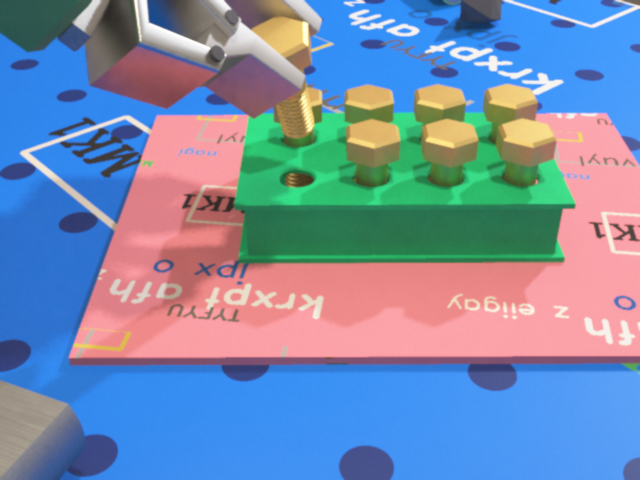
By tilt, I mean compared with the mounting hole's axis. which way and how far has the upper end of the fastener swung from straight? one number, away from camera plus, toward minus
-19°
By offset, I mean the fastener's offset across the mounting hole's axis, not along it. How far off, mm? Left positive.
-1 mm
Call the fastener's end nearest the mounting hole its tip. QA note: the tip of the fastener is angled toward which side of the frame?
Right
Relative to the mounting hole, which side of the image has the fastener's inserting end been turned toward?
Right
